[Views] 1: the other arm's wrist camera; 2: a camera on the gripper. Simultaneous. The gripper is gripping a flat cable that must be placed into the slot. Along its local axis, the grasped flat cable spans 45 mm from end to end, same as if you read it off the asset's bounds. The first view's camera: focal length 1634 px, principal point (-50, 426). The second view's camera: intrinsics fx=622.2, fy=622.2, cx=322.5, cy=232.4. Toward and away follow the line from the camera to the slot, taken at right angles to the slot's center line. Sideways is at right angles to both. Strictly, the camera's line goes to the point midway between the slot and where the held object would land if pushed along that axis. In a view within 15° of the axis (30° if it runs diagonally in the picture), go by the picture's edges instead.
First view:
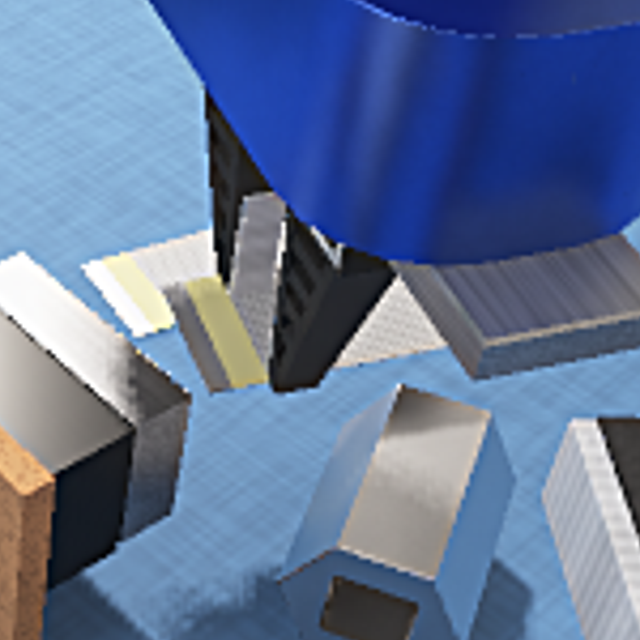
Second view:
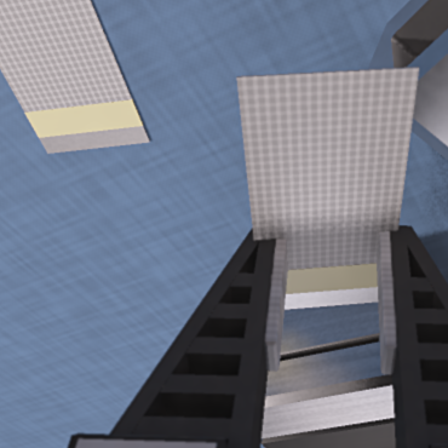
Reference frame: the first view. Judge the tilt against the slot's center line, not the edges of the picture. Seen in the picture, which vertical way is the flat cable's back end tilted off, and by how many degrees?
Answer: Down, 16°

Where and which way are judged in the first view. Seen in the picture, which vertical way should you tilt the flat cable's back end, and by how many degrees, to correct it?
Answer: Up, 16°

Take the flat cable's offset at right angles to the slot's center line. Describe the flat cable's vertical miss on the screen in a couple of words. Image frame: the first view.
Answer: Too far down

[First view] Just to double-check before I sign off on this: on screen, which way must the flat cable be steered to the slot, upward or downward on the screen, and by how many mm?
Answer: Upward, 2.8 mm

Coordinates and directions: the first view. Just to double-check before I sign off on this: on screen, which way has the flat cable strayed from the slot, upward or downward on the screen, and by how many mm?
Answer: Downward, 2.8 mm

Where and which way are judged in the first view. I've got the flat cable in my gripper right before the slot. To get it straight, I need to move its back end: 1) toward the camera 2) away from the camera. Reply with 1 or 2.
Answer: 2

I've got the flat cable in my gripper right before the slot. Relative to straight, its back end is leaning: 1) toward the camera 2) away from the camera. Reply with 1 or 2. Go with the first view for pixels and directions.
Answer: 1

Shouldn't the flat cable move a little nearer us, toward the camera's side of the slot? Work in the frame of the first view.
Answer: No

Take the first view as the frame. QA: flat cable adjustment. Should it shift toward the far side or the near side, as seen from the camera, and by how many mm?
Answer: Far side, 3.3 mm

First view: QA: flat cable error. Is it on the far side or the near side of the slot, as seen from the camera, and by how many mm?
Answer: Near side, 3.3 mm
